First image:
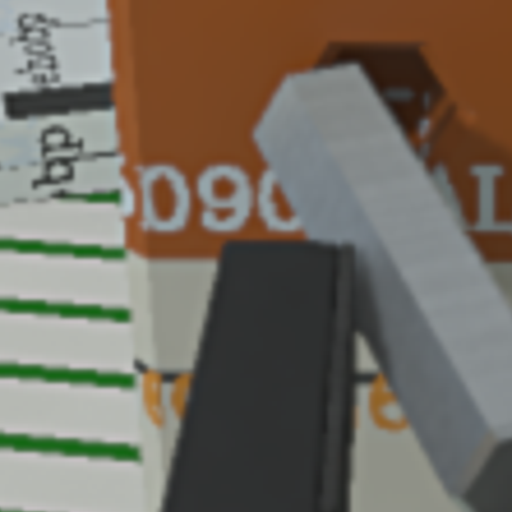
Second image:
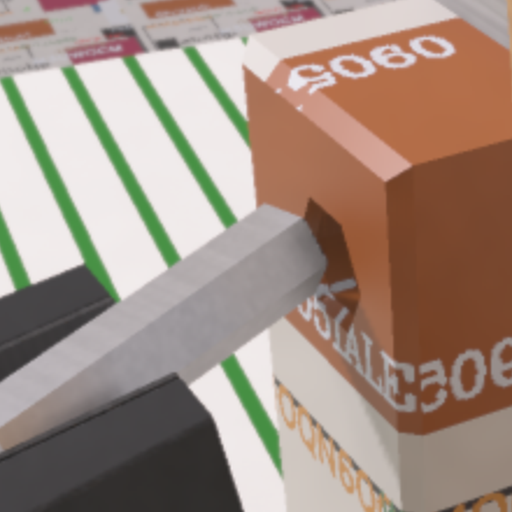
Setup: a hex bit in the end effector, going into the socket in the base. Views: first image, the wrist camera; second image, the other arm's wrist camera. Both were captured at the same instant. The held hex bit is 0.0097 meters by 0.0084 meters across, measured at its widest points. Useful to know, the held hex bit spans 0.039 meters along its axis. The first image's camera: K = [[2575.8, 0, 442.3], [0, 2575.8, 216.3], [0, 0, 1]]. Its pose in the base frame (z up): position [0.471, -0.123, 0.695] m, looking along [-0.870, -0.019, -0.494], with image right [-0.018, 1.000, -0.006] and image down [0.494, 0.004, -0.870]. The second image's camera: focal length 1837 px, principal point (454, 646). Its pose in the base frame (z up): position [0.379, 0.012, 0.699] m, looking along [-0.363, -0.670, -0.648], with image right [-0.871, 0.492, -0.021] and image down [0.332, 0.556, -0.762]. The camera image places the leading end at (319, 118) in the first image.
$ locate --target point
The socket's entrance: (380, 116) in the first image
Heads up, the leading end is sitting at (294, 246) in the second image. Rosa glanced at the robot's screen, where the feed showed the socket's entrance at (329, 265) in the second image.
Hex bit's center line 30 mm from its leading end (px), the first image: (474, 384)
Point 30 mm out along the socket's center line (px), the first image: (360, 353)
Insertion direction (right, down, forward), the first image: [0.02, -0.49, 0.87]
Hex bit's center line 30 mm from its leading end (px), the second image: (61, 409)
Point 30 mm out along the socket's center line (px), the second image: (25, 352)
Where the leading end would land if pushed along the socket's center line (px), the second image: (309, 241)
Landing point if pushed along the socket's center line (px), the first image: (320, 107)

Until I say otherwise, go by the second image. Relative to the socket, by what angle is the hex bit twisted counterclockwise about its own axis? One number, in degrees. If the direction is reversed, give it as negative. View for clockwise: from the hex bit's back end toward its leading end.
-1

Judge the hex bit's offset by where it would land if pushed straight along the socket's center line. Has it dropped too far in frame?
No

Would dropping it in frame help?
Yes

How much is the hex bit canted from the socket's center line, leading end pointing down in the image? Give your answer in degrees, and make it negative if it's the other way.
-16

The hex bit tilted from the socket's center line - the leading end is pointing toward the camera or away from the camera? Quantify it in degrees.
Away, 15°

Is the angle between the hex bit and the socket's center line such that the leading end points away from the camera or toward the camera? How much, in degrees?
Away, 15°

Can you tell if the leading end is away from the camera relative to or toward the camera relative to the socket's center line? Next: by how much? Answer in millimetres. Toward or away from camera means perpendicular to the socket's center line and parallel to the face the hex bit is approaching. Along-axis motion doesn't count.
Away, 3 mm

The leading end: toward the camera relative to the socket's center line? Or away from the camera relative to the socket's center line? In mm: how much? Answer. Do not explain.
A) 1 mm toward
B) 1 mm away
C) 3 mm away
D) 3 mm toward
C
